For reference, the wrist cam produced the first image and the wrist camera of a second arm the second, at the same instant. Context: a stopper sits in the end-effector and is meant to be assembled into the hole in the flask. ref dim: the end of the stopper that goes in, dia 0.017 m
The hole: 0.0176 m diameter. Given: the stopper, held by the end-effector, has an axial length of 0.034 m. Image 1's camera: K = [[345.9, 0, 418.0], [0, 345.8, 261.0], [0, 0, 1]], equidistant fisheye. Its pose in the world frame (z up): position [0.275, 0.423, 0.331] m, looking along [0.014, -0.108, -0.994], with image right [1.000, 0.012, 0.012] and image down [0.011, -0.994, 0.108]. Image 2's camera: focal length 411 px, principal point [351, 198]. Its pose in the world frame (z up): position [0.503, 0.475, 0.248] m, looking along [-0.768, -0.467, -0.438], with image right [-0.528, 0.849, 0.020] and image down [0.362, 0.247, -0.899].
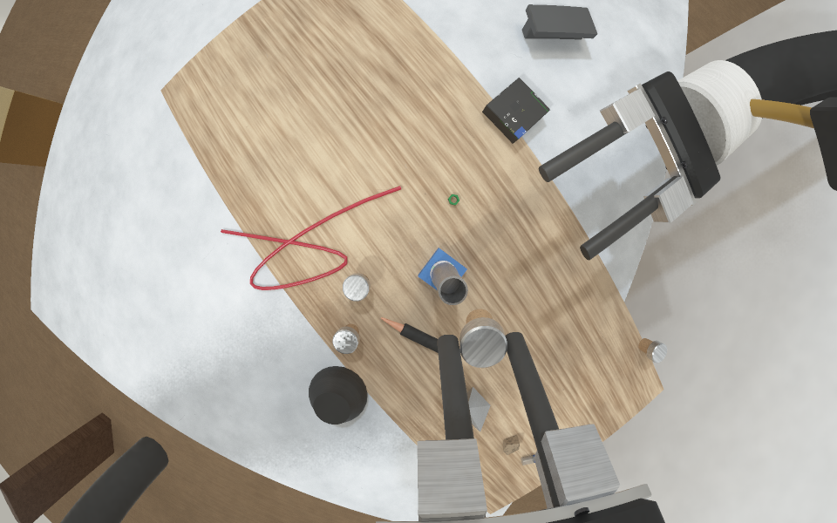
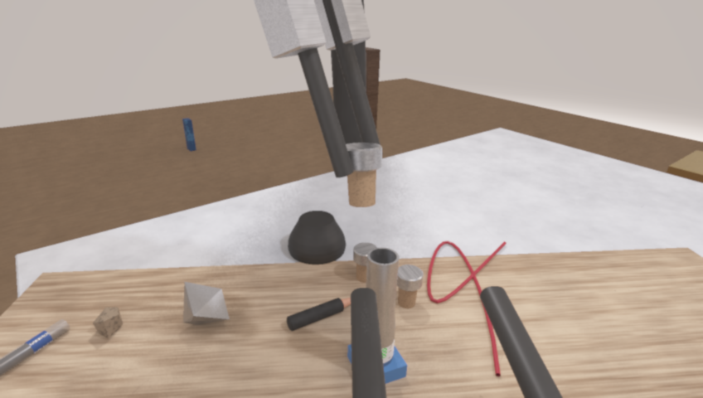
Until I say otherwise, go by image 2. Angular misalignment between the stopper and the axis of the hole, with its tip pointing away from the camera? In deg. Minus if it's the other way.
-9

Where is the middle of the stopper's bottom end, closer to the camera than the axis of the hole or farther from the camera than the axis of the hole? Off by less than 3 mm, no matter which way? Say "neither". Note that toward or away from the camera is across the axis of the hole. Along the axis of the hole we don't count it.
Closer

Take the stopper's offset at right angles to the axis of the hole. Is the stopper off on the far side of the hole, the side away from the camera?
No

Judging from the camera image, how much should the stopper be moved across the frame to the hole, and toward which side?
15 mm toward the right

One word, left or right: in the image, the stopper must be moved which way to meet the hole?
right

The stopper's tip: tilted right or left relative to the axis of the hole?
Right

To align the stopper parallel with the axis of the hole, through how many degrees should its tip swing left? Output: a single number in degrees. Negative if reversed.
3
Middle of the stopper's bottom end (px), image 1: [479, 321]
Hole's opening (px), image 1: [453, 290]
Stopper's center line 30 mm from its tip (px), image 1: [483, 344]
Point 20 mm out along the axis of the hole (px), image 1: [456, 296]
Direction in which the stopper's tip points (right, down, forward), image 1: [0.10, -0.23, 0.97]
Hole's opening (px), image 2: [383, 256]
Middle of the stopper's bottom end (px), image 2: [362, 203]
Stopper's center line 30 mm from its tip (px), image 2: [361, 153]
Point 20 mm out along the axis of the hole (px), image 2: [384, 229]
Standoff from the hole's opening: 40 mm
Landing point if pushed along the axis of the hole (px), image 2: [360, 259]
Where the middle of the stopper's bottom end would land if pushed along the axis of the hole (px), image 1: [468, 305]

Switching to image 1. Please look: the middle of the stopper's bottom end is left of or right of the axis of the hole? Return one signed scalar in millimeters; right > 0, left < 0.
11
